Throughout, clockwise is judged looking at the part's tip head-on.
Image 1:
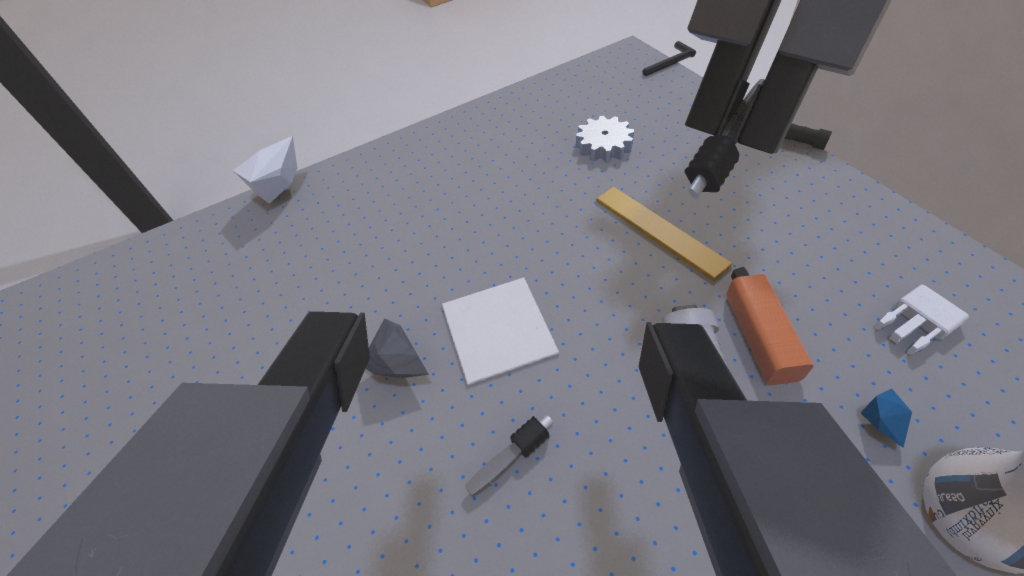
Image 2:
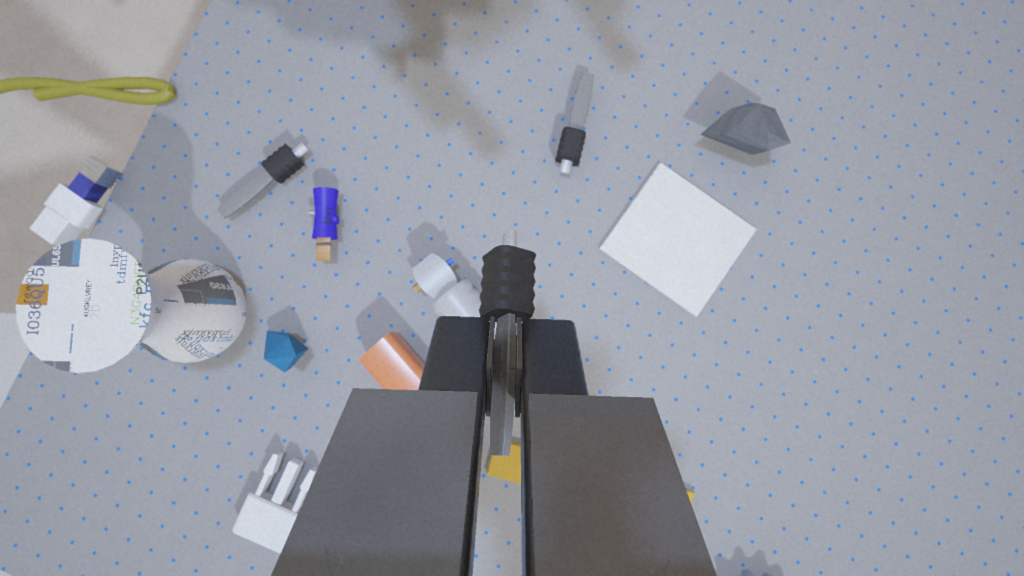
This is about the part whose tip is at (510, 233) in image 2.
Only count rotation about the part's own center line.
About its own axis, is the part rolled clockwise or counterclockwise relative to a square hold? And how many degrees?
Counterclockwise, 28 degrees

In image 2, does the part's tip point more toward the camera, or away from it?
Away

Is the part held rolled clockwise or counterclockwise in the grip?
Counterclockwise
